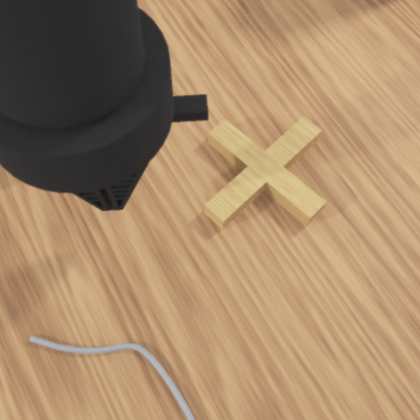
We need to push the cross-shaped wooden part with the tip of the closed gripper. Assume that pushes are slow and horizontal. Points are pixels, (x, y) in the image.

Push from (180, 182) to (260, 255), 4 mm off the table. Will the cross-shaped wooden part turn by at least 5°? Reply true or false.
true
